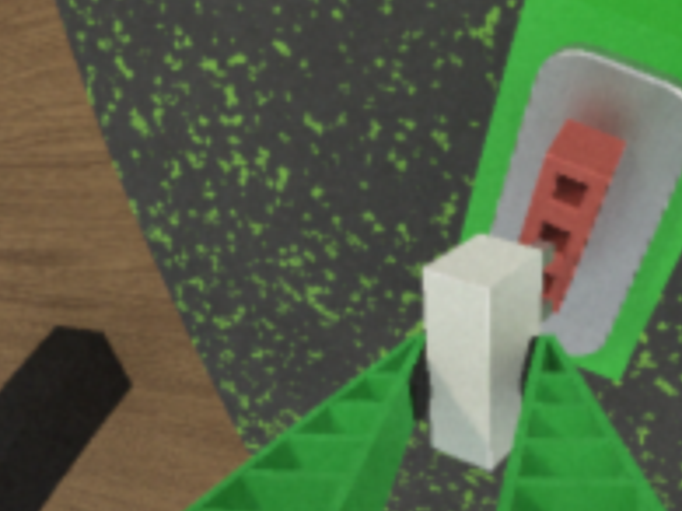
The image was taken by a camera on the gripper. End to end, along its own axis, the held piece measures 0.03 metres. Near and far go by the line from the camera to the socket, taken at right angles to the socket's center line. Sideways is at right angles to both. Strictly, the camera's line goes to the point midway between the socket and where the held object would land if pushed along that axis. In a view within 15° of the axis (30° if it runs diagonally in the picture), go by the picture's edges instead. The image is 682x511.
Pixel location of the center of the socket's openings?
(551,240)
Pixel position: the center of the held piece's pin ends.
(544,305)
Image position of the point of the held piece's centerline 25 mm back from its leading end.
(472,362)
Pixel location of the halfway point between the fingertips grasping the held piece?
(484,354)
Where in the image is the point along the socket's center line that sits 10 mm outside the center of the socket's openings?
(537,269)
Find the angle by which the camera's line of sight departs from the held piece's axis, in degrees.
40°
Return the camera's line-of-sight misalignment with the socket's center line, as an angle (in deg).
39°
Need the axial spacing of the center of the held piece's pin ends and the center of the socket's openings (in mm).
9 mm
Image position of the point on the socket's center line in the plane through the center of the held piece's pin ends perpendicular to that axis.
(538,267)
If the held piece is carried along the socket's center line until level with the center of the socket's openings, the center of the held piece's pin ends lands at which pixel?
(556,277)
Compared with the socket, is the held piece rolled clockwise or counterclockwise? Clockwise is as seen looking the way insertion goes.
counterclockwise
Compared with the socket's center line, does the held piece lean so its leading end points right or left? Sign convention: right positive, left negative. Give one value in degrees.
+17
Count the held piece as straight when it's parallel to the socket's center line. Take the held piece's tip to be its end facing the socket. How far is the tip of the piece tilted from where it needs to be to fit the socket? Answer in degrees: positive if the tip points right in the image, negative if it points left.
+17°
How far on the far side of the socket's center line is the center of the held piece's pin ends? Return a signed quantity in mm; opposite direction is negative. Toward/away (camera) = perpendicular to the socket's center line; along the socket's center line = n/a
+8
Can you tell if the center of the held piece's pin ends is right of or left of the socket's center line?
right
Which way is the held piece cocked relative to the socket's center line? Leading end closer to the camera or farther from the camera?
farther
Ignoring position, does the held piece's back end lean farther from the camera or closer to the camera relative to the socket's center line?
closer
